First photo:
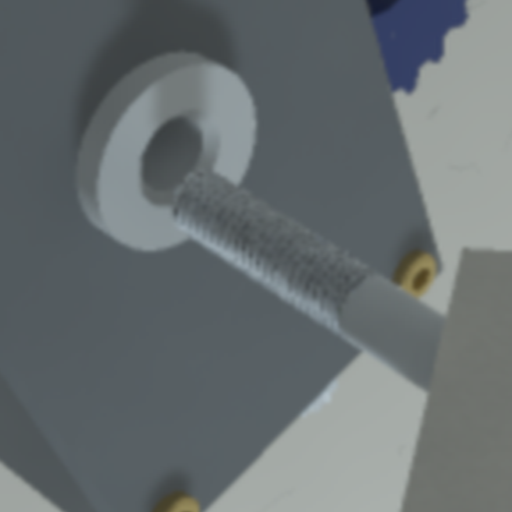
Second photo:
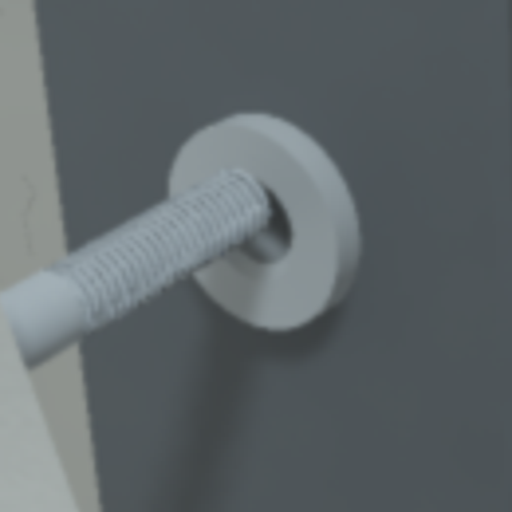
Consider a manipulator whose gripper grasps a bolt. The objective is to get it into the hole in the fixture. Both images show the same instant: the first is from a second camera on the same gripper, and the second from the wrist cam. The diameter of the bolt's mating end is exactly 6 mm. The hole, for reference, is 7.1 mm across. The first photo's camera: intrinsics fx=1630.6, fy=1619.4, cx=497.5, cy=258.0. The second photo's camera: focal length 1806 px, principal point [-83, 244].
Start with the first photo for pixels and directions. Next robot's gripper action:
Tilt the bolt's rear end 3° to the far side, pivoting on its tip. Move the bolt 2.3 mm toward the top of the picture and 2.4 mm to the near side. Then slide it straight in.
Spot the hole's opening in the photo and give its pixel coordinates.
[179, 158]
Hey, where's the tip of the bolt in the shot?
[196, 200]
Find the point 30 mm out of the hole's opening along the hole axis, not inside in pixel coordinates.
[439, 313]
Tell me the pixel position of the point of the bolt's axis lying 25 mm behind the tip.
[398, 330]
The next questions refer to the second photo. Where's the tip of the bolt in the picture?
[240, 201]
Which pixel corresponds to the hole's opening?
[249, 227]
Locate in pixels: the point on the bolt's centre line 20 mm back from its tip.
[66, 302]
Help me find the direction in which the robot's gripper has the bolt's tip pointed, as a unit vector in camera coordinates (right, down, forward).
[0.73, -0.38, 0.57]
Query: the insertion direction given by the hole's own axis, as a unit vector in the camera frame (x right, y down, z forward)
[0.76, -0.34, 0.55]
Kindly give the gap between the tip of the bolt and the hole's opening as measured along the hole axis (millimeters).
2.0 mm
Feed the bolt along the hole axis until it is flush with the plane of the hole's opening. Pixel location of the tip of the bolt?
[257, 193]
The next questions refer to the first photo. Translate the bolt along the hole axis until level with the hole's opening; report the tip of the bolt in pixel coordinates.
[181, 190]
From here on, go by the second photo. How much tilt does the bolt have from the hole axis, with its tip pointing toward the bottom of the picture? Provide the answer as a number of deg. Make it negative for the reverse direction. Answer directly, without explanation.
-3
